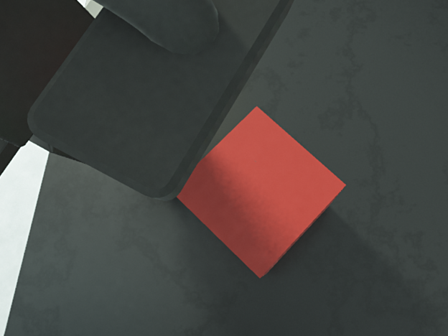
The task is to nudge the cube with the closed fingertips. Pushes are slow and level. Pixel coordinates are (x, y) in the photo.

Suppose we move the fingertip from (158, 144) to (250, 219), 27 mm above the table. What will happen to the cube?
It slides, and turns counterclockwise by about 30° (seen from above).
